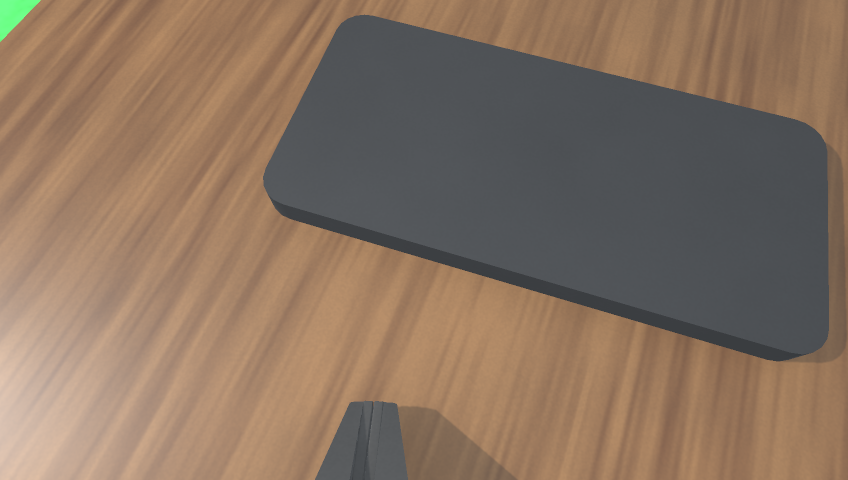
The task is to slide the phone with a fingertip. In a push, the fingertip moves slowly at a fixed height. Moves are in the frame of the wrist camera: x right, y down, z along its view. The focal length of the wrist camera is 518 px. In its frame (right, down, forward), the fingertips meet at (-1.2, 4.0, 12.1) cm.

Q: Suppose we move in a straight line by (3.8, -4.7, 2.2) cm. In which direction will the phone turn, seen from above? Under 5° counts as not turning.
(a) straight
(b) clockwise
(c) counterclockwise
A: a
